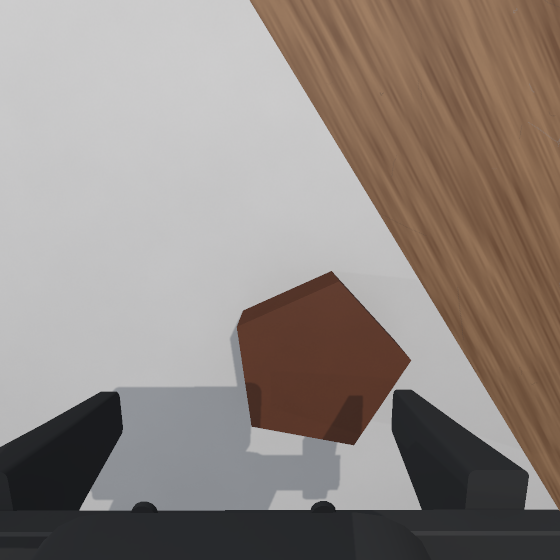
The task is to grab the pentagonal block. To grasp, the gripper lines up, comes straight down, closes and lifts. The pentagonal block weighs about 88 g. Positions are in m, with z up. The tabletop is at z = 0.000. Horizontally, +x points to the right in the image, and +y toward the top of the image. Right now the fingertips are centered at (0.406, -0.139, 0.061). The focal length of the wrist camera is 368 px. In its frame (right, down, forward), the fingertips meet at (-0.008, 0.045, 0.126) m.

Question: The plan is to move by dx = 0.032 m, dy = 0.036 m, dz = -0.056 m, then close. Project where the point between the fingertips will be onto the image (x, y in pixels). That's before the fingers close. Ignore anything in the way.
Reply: (331, 276)

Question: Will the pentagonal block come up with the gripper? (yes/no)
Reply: no

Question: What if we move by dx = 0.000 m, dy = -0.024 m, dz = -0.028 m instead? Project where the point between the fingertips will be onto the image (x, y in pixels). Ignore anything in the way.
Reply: (262, 425)

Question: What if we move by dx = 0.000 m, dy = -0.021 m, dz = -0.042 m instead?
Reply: (263, 403)
